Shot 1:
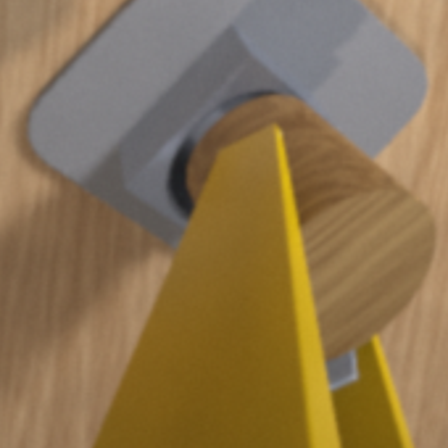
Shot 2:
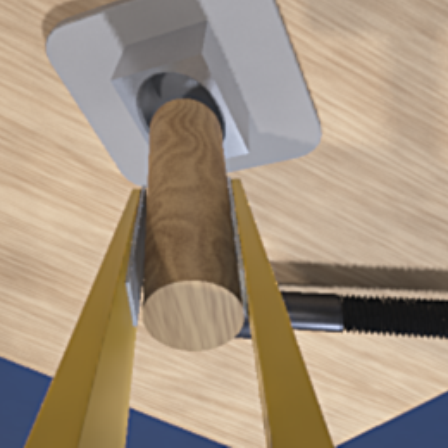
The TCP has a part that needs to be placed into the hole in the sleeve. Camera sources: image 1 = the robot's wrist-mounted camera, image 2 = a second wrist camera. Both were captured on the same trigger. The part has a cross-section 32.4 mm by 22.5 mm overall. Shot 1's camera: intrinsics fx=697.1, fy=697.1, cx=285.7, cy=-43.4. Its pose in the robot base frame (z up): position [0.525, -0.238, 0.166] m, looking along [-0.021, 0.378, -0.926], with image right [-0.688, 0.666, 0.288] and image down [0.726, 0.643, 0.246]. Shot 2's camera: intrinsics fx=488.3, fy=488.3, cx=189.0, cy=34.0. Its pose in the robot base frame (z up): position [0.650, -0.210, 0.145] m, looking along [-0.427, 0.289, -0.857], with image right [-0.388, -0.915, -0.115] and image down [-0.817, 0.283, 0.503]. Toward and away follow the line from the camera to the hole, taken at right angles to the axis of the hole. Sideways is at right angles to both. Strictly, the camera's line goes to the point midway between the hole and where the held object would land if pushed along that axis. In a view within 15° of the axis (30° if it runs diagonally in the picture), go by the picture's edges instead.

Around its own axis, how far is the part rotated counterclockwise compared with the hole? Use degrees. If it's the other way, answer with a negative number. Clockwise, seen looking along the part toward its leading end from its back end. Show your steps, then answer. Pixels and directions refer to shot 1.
Across its leading end, its midline runs from (192, 195) to (311, 111)
Matched to the hole, that would run from (205, 209) to (299, 97)
So it's rolled about 17° clockwise
So: -17
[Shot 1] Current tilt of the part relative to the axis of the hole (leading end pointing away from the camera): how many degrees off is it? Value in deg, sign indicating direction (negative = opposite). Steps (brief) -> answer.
If it were straight, the part would be seen about 33° from end-on
It's seen about 25° from end-on
Its back end leans 33 - 25 = 8° closer to the camera, so its leading end points farther from the camera
So: +8
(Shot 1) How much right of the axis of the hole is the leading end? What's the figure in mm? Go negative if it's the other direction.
+4.0
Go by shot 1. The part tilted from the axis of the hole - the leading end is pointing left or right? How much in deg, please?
left, 4 degrees
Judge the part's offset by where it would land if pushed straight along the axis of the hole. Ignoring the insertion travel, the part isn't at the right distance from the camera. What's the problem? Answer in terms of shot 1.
It's too close to the camera.
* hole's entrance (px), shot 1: (236, 158)
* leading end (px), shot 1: (253, 152)
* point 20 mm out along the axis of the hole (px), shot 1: (258, 208)
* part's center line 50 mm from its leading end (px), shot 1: (336, 262)
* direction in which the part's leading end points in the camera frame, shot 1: [-0.30, -0.08, 0.95]
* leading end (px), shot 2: (185, 136)
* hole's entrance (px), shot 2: (181, 117)
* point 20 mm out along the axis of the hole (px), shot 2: (172, 164)
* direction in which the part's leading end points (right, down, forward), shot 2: [-0.04, -0.57, 0.82]
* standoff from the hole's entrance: 4.1 mm
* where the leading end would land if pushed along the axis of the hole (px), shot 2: (187, 128)
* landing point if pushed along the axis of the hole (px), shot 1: (249, 143)
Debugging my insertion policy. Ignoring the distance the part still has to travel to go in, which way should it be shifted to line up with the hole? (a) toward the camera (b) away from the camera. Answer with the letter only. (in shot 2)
a
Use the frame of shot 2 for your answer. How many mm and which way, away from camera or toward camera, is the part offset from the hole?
3.7 mm away from the camera.
